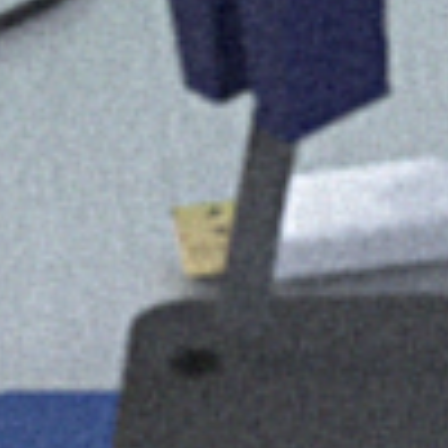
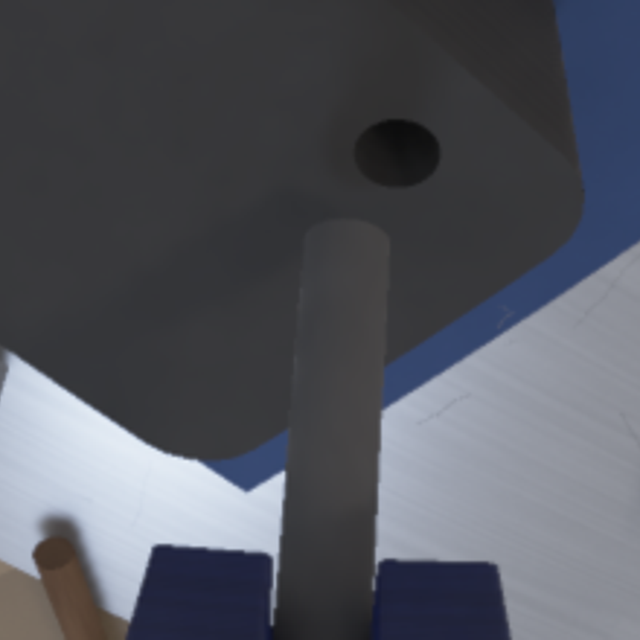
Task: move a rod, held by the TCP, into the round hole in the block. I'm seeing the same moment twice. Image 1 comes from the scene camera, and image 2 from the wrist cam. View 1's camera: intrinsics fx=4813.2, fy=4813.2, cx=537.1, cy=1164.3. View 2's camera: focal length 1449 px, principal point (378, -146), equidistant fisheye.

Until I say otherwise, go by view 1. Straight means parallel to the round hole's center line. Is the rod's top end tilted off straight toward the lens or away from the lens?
Away from the lens, 11 degrees.
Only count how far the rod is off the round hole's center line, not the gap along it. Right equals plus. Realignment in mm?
-5.7 mm
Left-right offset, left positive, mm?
-5.7 mm
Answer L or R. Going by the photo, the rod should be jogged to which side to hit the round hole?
L
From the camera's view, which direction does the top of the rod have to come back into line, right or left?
Left
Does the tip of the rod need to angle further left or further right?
Further right
